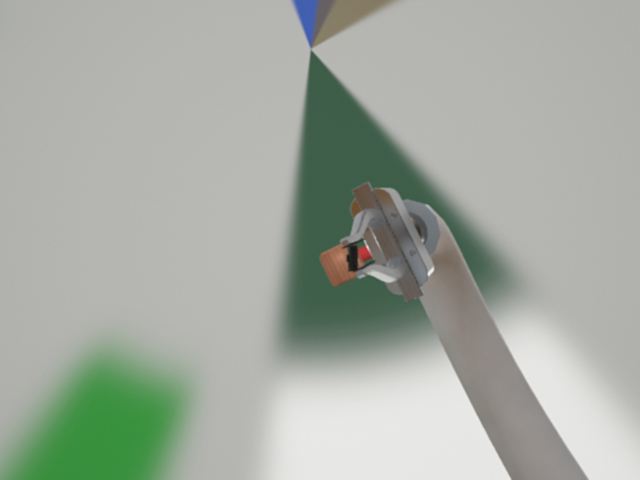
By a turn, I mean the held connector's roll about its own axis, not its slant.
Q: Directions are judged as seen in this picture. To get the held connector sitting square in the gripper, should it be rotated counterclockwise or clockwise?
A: Counterclockwise
